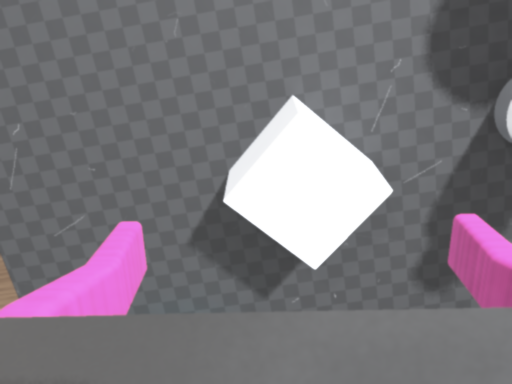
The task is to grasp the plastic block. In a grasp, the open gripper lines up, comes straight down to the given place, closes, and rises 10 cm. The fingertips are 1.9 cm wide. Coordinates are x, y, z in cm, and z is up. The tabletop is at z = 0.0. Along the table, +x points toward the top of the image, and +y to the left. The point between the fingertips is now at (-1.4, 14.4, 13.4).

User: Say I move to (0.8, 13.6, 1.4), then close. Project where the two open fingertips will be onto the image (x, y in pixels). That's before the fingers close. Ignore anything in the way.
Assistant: (206, 110) and (391, 105)

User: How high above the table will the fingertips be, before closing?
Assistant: 1.4 cm

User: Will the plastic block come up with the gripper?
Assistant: No

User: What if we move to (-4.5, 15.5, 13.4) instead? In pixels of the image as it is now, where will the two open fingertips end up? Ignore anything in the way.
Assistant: (121, 324) and (407, 319)
